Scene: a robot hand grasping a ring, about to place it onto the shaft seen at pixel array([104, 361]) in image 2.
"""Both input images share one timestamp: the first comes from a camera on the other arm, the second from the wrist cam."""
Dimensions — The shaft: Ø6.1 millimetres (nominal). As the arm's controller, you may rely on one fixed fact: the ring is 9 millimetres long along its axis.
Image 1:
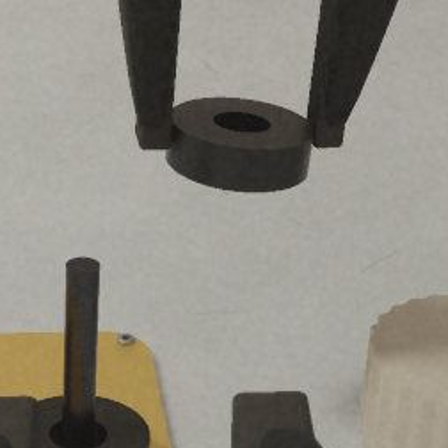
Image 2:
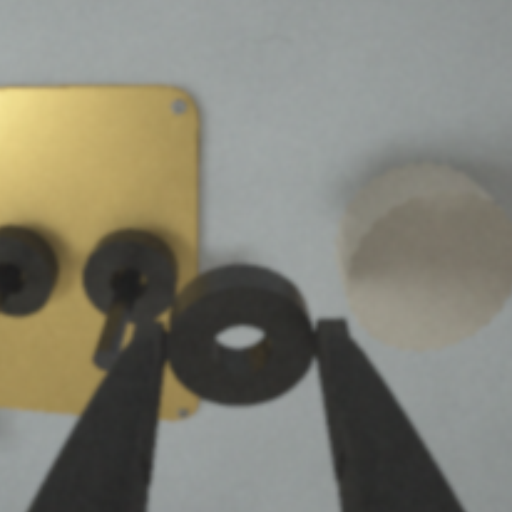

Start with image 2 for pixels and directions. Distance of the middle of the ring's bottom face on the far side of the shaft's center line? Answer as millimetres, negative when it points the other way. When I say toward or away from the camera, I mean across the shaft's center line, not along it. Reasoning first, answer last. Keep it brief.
Image 2: leading end at (239, 324), shaft at (104, 361)
Image 1: leading end at (236, 164), shaft at (83, 264)
Let g be the gap along the axis, d the offset away from image 2's camera, and s the offset to the right in image 2
s ≈ 26.5 mm
In image 2 it looks -14.2 mm out along the axis: 0.64 g + 0.76 d - 0.12 s = -14.2
In image 1 it looks 19.8 mm out along the axis: 0.89 g - 0.45 d - 0.04 s = 19.8
Solving: g = 11.3 mm, d = -24.0 mm
Answer: -24.0
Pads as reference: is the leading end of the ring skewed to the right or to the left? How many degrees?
Left, 3 deg
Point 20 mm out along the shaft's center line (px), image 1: (86, 161)
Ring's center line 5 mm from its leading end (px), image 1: (239, 140)
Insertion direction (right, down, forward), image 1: [-0.05, 0.93, 0.38]
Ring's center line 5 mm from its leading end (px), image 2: (240, 339)
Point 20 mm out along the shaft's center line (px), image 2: (87, 420)
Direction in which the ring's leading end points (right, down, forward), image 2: [-0.07, -0.40, 0.91]
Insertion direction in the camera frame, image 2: [-0.02, -0.40, 0.91]
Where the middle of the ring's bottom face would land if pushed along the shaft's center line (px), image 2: (238, 294)
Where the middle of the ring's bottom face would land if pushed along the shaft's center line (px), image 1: (232, 218)
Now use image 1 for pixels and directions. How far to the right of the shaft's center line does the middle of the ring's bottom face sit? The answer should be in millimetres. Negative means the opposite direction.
27.3
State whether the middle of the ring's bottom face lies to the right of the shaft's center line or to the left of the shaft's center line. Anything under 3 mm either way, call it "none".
Right
